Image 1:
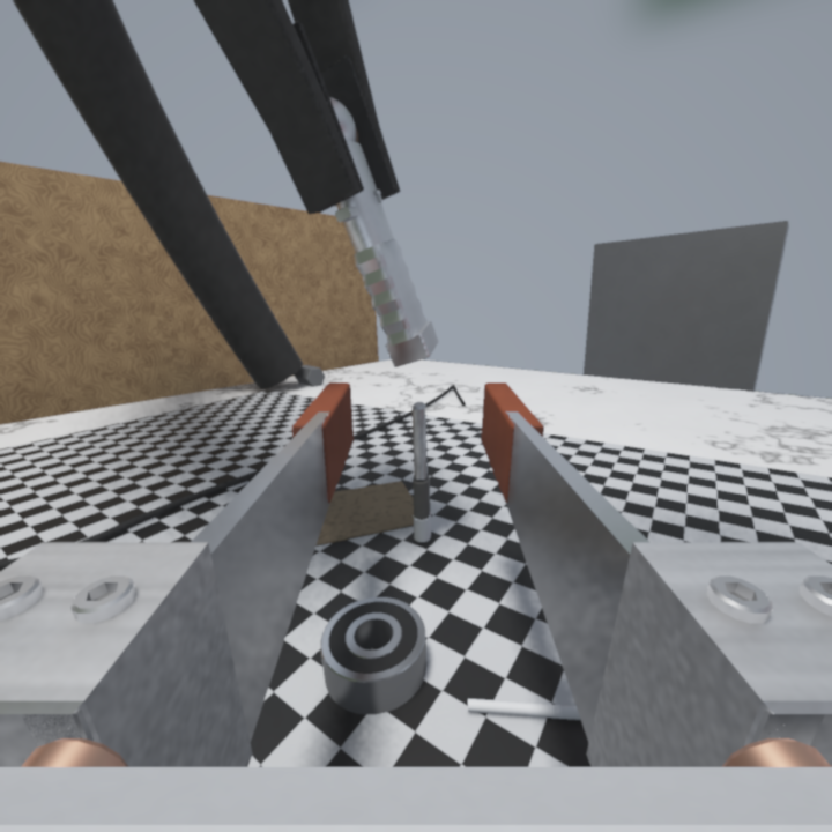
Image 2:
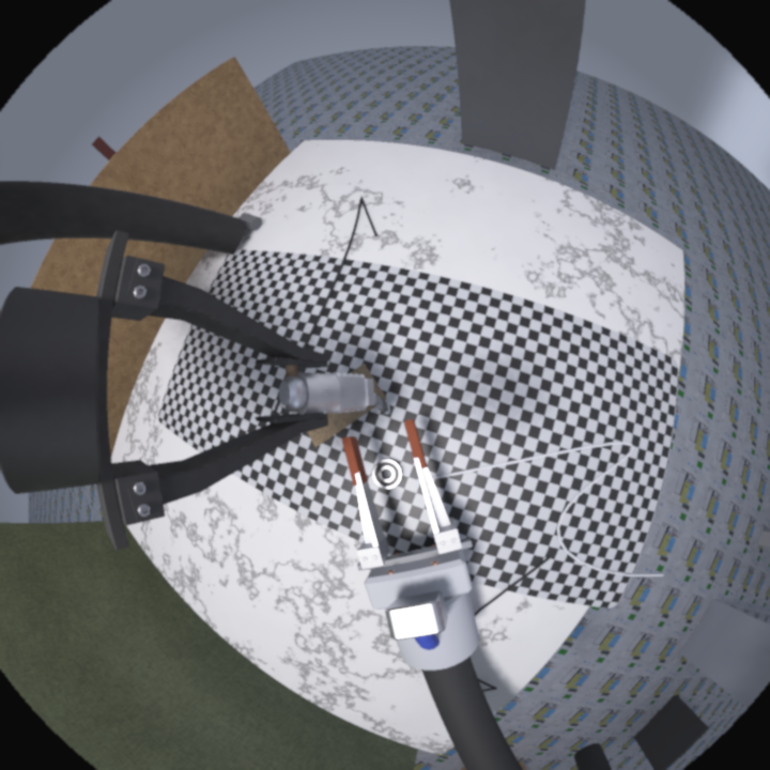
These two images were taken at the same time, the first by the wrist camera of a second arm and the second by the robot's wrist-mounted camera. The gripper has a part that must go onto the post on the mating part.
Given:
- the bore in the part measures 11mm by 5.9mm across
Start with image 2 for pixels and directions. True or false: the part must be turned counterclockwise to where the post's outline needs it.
True
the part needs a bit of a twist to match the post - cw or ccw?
ccw
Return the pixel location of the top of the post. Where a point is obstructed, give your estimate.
[372, 397]
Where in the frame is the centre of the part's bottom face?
[365, 392]
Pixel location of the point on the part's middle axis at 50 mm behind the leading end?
[323, 393]
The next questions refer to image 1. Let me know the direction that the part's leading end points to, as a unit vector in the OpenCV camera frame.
[0.35, 0.86, 0.36]
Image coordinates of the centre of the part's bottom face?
[417, 354]
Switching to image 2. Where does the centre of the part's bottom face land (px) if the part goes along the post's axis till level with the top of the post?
[372, 397]
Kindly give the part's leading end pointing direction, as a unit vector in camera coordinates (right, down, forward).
[0.46, 0.00, 0.89]
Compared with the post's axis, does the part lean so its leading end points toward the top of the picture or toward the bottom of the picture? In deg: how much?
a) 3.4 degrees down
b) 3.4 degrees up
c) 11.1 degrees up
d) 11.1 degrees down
c
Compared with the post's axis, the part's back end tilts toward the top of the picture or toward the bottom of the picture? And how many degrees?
Down, 11.1 degrees
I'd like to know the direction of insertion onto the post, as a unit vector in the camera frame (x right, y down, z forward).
[0.19, 0.21, 0.96]
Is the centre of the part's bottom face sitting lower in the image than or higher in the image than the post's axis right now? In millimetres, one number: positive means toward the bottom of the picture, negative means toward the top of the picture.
0.0
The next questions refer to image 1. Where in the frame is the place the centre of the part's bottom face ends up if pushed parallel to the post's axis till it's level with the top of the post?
[418, 404]
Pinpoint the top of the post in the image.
[418, 404]
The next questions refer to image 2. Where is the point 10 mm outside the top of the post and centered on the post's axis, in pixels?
[369, 395]
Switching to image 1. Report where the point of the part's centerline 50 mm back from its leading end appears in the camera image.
[365, 218]
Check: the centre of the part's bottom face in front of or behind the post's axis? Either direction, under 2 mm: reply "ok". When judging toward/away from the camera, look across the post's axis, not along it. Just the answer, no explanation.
ok
